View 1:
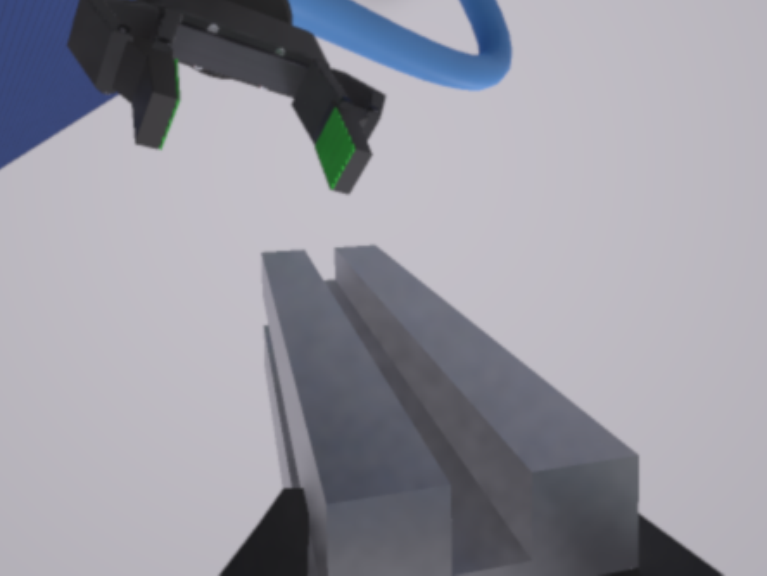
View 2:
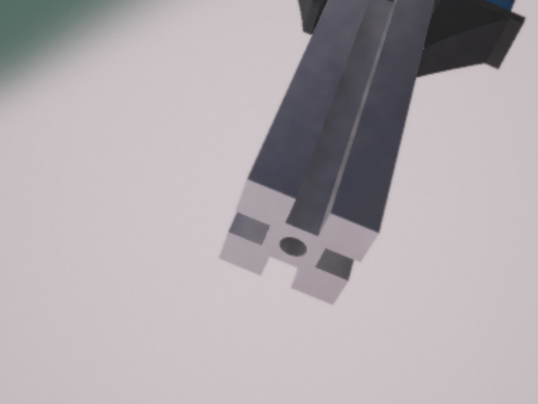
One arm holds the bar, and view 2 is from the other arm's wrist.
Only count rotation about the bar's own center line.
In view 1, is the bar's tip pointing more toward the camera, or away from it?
away

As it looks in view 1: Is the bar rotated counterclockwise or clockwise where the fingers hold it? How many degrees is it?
counterclockwise, 4°

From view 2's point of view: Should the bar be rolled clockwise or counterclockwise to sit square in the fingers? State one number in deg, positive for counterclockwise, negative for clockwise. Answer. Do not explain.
4
